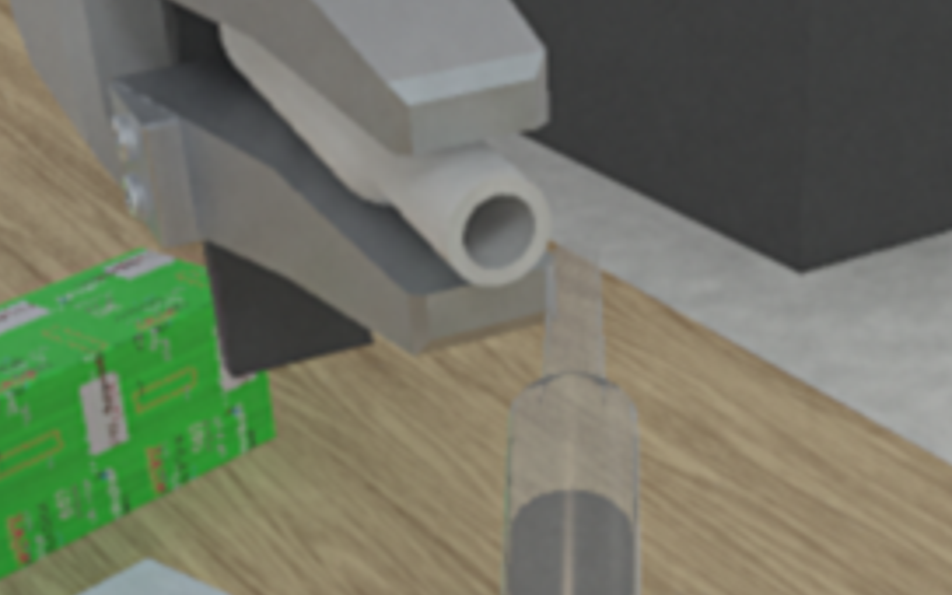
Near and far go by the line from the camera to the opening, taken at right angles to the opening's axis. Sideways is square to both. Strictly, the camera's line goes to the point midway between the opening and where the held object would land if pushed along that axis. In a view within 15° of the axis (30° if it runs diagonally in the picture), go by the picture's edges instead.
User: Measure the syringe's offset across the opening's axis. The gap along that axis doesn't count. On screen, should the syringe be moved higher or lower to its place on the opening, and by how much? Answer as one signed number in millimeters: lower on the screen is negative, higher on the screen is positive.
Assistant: -3.1 mm

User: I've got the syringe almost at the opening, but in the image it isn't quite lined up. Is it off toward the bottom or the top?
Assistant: top

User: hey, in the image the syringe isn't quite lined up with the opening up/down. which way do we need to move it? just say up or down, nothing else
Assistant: down

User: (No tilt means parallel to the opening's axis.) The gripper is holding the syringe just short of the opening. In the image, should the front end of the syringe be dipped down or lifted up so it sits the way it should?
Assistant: down

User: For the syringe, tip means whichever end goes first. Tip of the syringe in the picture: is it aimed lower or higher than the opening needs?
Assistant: higher

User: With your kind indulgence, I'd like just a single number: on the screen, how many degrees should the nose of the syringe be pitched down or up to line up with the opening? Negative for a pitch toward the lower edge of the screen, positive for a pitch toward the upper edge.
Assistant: -27°

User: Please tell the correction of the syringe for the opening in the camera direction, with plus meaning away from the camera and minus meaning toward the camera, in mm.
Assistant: +4.4 mm

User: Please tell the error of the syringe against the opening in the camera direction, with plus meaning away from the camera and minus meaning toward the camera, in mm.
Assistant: -4.4 mm

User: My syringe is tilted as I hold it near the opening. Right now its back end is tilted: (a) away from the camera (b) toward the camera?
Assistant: b

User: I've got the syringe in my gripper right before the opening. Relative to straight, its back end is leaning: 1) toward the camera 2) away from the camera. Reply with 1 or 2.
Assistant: 1
